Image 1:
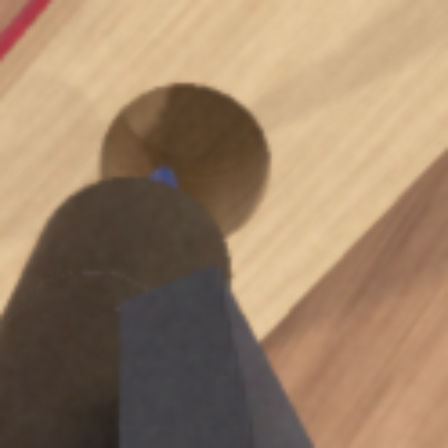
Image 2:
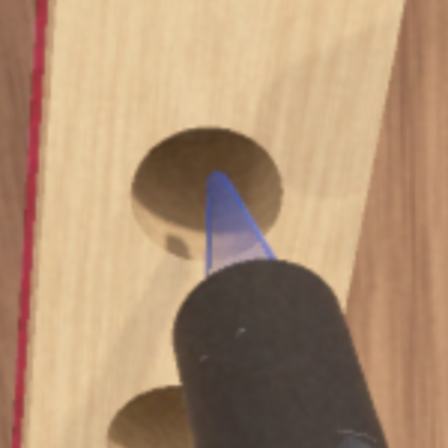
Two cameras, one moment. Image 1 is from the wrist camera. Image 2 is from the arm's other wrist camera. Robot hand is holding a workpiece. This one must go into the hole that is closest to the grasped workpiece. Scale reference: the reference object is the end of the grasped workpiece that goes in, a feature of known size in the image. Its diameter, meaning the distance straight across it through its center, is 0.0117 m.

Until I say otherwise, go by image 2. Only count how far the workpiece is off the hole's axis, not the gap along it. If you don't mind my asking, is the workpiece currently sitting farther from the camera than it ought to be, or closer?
closer

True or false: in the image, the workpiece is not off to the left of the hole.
True

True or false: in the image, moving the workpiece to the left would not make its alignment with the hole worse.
True

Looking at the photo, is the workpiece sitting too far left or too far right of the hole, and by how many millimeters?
Too far right, 1.5 mm

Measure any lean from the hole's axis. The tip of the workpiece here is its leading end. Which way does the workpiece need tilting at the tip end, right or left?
Right
